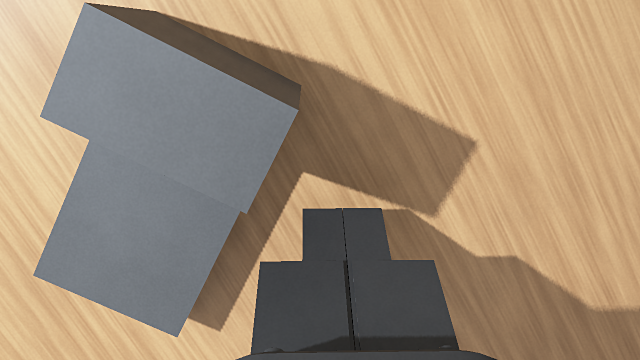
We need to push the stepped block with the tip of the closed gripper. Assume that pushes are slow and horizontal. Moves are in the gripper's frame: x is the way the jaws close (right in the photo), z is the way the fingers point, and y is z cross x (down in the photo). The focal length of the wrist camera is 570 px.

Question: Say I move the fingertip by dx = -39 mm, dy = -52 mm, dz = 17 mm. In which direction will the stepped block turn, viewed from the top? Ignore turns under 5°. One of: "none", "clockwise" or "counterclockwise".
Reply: counterclockwise

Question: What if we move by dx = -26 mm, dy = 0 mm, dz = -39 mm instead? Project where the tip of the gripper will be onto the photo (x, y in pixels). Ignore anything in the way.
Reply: (244, 322)

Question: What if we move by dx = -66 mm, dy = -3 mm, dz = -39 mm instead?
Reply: (84, 314)

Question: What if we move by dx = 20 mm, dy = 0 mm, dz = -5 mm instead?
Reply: (409, 236)
